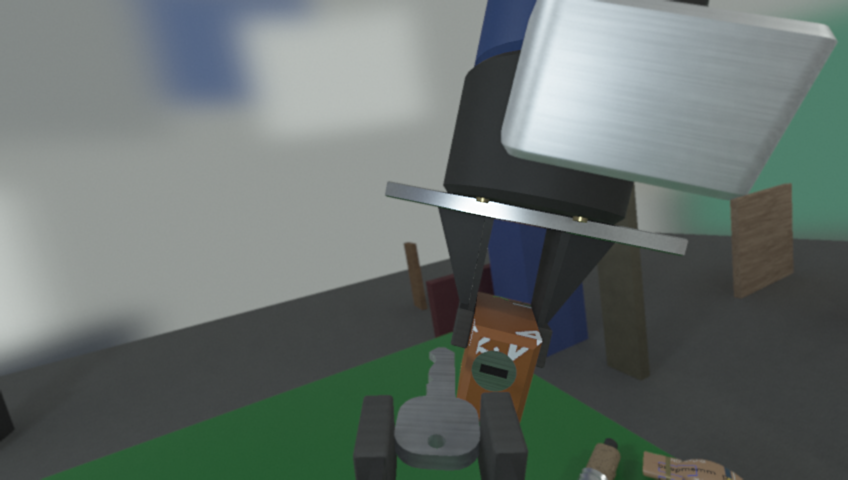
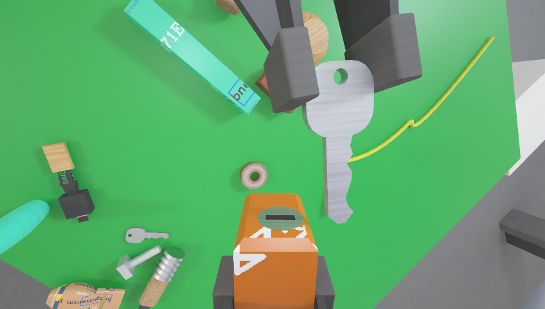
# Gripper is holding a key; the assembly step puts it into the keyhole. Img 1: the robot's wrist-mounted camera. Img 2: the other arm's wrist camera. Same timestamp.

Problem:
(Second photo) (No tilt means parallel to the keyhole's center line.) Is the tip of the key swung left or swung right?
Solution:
It's swung right.

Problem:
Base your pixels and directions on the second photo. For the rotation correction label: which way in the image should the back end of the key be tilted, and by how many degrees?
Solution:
Right, 6°

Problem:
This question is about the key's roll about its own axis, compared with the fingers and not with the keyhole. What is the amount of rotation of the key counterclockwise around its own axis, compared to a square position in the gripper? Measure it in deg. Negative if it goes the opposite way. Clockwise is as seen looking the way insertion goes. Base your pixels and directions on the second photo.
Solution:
-1

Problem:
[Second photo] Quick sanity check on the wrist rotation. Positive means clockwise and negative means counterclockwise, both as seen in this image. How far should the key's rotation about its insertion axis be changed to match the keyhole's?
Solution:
10°

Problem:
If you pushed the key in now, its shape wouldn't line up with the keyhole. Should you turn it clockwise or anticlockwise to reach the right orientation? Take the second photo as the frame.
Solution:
Turn it clockwise.
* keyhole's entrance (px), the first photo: [493, 371]
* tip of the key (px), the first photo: [441, 351]
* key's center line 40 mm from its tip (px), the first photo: [436, 443]
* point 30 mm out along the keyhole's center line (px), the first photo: [495, 437]
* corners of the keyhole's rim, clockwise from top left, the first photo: [481, 363], [508, 370], [506, 379], [479, 371]
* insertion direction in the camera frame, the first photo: [0.17, -0.17, 0.97]
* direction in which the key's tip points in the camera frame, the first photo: [0.07, -0.20, 0.98]
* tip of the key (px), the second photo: [339, 221]
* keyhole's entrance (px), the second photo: [280, 217]
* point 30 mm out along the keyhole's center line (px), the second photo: [283, 120]
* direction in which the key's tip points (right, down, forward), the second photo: [0.08, 0.97, 0.24]
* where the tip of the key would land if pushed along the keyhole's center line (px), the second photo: [339, 221]
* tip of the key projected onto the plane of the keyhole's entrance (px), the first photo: [441, 350]
